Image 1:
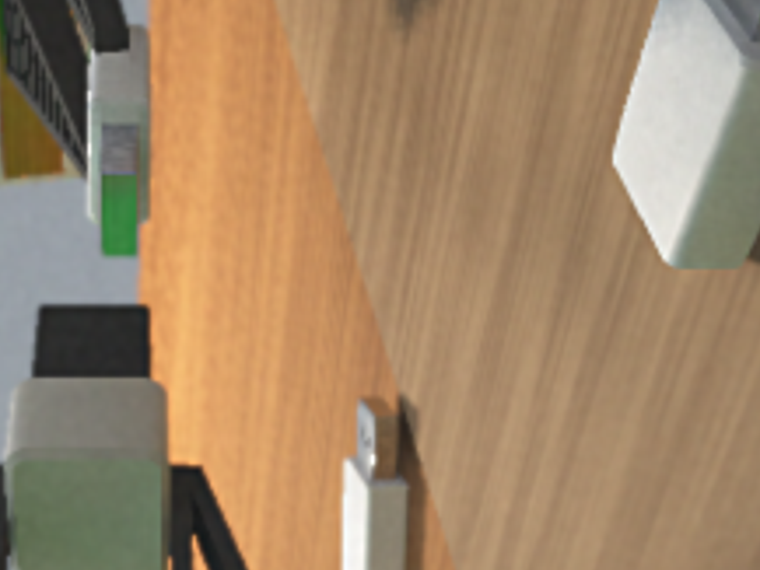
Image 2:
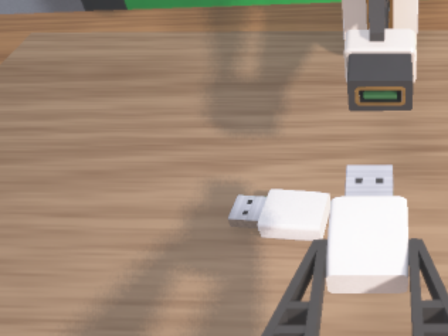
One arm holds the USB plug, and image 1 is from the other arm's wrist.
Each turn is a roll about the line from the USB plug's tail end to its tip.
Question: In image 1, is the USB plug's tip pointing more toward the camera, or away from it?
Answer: Toward
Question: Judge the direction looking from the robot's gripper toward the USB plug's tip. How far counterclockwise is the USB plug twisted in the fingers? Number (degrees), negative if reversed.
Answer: 0
